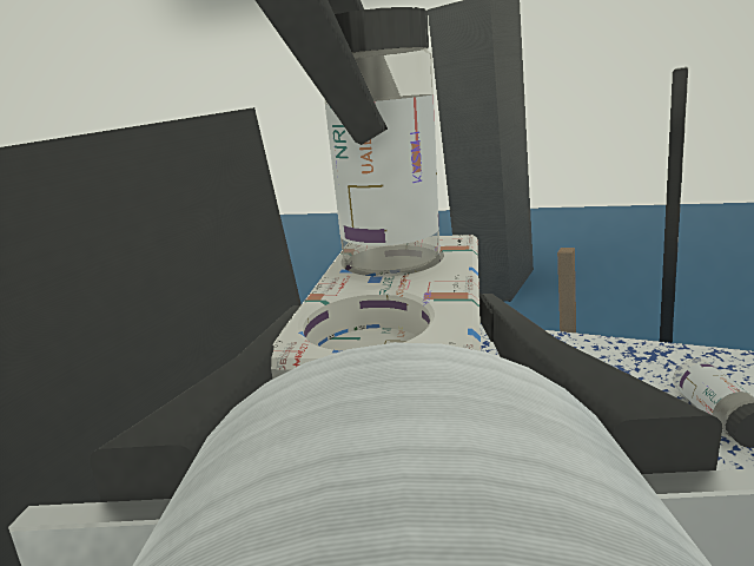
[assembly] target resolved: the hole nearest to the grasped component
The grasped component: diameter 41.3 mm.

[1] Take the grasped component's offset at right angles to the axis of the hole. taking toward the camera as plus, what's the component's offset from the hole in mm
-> +7.0 mm
